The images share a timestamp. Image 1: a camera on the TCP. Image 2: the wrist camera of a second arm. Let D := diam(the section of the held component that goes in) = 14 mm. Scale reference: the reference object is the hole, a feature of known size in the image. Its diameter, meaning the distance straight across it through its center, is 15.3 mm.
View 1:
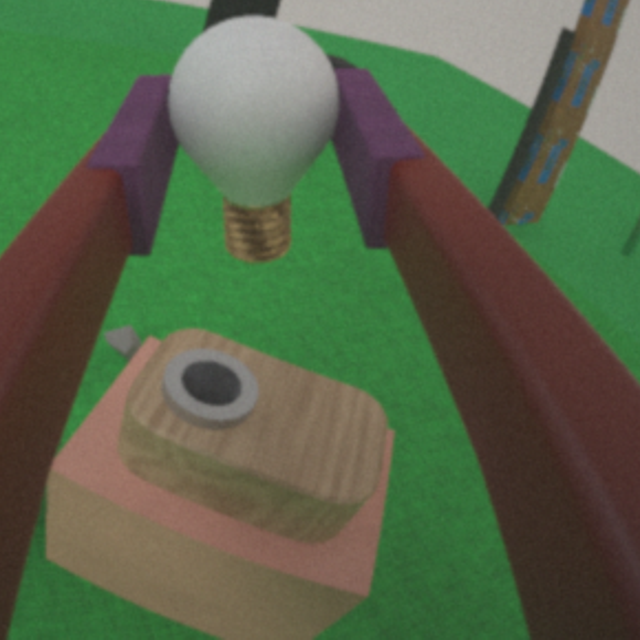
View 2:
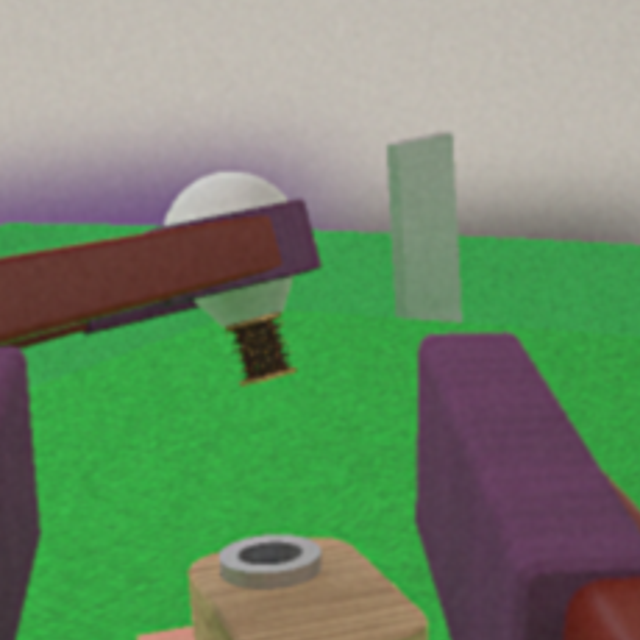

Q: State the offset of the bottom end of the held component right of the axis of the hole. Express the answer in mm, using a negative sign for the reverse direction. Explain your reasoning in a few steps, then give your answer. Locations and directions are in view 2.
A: Bottom at x=269, y=379, hole at x=270, y=553
Gap along the axis ≈ 41.0 mm
Pushed straight in, it lands at x=280, y=550
Its miss has a component of 10.9 px right
Scale that way ≈ 4.31 px/mm
Offset = 10.9 / 4.31 = 2.5 mm
Answer: +2.5

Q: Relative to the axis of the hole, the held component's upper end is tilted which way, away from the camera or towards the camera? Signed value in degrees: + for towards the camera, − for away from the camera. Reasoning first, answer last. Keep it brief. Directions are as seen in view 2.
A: If it were straight, the held component would be seen about 76° from end-on
It's seen about 89° from end-on
Its upper end leans 89 - 76 = 13° away from the camera, so its bottom points towards the camera
Answer: -13

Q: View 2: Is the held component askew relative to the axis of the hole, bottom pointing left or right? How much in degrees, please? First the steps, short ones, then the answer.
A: Bottom at x=269, y=379
30 mm back along its center line: x=234, y=250
If it were straight, that would be at x=259, y=247
The difference has a component of 25.5 px left
At about 4.5 px/mm, that's 25.5 / 4.5 = 5.7 mm
Its upper end leans asin(5.7 / 30) = 11° that way, so its bottom points right
Answer: 11° right

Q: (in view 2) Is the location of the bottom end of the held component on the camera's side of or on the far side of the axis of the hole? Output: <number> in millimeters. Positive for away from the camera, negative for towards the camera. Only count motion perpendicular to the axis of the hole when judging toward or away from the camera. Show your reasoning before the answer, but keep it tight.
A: View 2: bottom at x=269, y=379, hole at x=270, y=553
View 1: bottom at x=258, y=245, hole at x=211, y=382
Let g be the gap along the axis, d the offset away from view 2's camera, and s the offset to the right in view 2
s ≈ 2.5 mm
In view 2 it looks 38.8 mm out along the axis: 0.93 g + 0.36 d = 38.8
In view 1 it looks -0.4 mm across the axis (right is positive): -0.93 d + 0.37 s = -0.4
Solving: g = 41.2 mm, d = 1.4 mm
Answer: +1.4
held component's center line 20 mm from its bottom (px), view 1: x=255, y=160
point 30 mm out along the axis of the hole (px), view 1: x=243, y=293
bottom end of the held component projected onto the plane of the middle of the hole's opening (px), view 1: x=213, y=374
